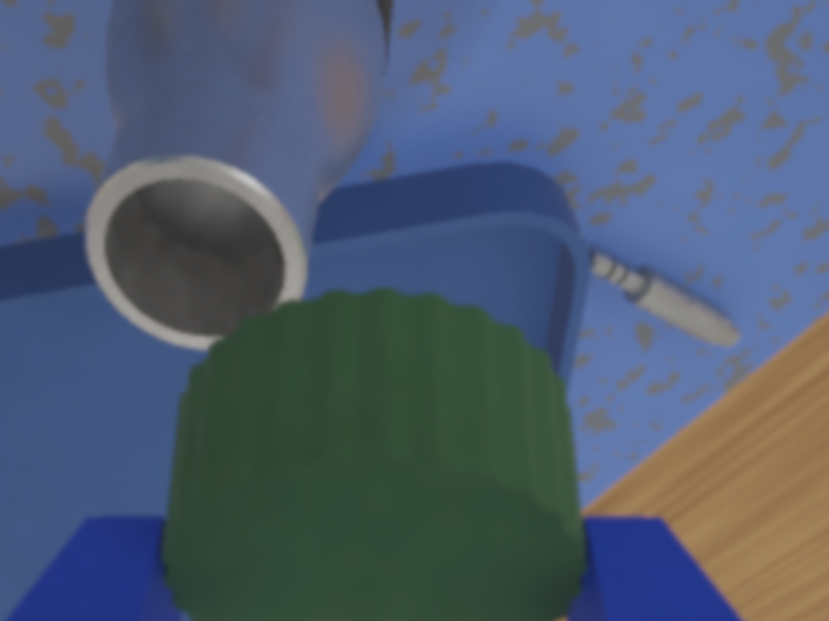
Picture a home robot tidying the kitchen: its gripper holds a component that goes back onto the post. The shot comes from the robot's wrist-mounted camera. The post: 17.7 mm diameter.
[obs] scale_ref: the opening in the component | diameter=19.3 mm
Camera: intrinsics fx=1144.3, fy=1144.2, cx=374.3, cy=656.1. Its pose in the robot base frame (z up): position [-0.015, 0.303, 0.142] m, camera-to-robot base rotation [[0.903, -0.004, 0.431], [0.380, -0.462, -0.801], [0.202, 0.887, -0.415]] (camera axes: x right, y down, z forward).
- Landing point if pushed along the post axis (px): [396, 196]
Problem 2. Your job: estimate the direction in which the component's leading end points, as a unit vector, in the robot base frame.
[0.21, 0.04, -0.98]
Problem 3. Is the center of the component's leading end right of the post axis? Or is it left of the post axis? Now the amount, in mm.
Right, 14.2 mm
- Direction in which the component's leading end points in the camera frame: [0.00, -0.88, 0.47]
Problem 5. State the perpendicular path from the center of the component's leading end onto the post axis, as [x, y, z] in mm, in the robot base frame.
[-11.9, -12.1, -3.0]
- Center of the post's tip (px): [195, 262]
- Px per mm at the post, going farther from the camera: 10.6
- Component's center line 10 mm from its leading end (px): [373, 571]
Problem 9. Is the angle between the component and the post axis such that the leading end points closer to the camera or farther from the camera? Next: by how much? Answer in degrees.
Closer, 8 deg
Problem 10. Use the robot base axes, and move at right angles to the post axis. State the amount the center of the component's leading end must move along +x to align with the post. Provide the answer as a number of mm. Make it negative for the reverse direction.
-11.9
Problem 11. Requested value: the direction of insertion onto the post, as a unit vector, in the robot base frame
[0.32, -0.08, -0.95]
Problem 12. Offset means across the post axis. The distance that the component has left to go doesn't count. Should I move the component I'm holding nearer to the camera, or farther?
I should move it farther.
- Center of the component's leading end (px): [374, 433]
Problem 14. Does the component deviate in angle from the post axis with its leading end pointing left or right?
Left
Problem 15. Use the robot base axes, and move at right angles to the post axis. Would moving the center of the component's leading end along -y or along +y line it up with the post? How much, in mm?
-y, 12.1 mm
